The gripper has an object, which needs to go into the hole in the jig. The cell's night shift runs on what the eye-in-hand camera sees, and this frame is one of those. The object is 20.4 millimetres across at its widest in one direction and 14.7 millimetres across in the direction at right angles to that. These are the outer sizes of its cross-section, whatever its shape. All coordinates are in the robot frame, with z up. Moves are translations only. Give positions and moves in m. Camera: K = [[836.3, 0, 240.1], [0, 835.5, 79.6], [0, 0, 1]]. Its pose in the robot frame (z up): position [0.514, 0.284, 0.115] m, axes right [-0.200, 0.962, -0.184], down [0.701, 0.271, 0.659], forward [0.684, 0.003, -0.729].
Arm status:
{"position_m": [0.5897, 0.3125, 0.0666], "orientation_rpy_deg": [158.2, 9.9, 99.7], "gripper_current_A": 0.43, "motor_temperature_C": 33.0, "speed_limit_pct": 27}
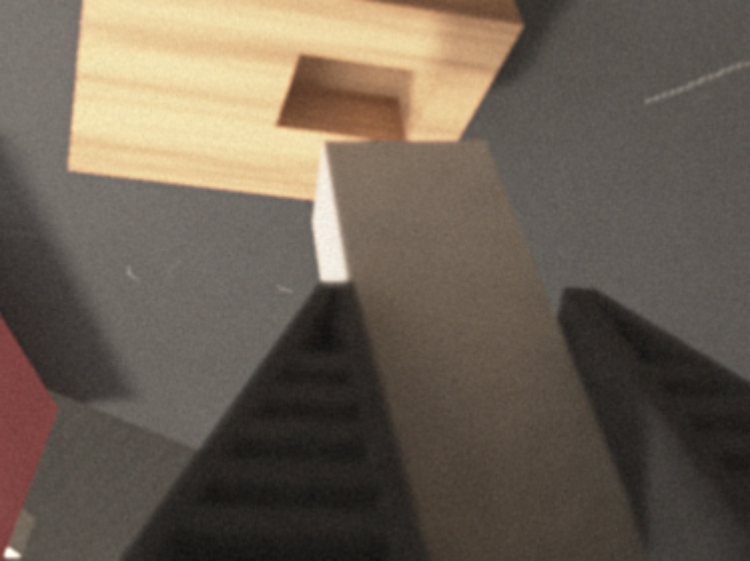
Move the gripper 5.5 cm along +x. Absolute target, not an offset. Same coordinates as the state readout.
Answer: [0.6447, 0.3125, 0.0666]
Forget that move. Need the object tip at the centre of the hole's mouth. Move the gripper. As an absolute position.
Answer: [0.5919, 0.3065, 0.0513]
